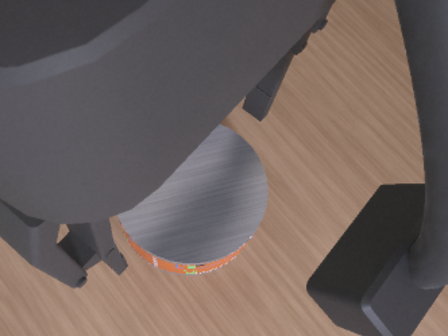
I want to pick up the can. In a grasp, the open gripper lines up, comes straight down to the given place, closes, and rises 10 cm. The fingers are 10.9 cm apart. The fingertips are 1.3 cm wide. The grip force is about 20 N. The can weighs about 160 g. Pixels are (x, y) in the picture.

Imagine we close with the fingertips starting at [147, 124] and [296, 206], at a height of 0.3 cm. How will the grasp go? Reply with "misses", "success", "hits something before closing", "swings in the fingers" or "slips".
slips
